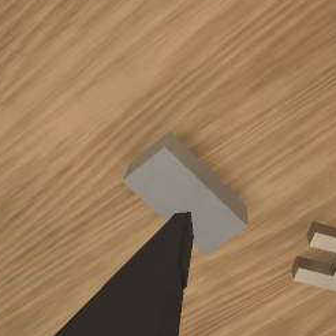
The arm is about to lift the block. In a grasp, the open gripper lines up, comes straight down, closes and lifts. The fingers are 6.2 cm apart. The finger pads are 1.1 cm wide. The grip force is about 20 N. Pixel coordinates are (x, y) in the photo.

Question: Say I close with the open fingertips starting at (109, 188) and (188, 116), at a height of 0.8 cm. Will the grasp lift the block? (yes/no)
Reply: yes
